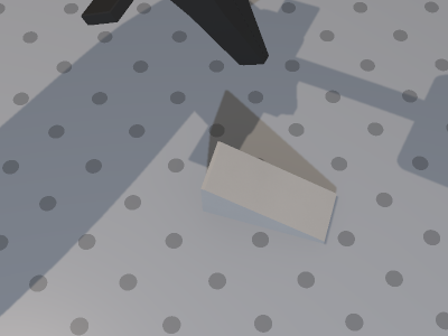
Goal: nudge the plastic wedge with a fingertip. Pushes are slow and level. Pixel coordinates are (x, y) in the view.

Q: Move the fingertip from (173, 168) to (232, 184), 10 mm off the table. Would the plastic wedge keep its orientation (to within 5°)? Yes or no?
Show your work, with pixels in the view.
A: In the view, it goes mostly right.
The center of mass is at (254, 191).
The push's line passes through the center of mass.
Pushing right, through the center of mass, slides it with almost no turn.
Answer: Yes
